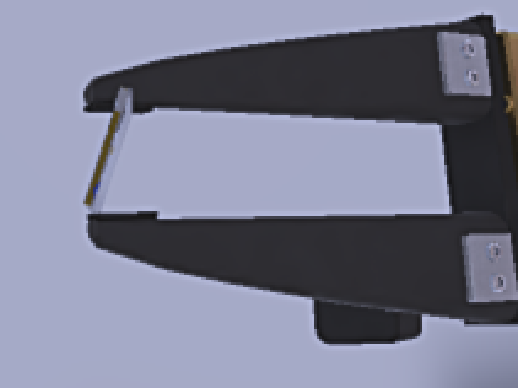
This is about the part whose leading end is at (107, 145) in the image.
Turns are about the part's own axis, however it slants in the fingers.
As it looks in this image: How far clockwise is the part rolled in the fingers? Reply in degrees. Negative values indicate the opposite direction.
20

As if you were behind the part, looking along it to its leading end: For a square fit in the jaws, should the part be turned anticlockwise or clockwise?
Clockwise
